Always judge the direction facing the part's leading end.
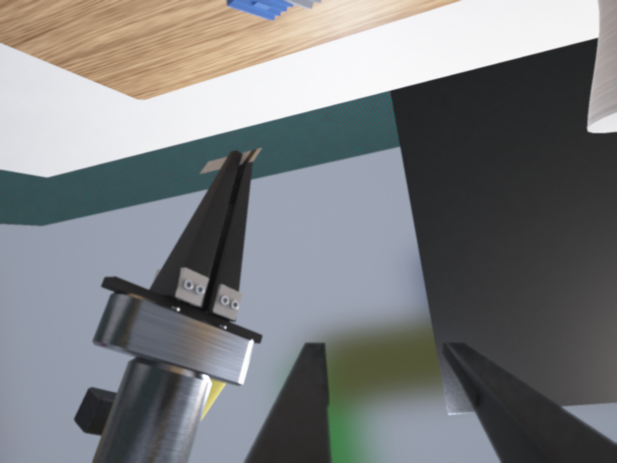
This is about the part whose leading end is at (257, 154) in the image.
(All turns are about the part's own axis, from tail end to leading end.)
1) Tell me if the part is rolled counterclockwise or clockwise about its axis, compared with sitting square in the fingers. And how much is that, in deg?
Clockwise, 16°
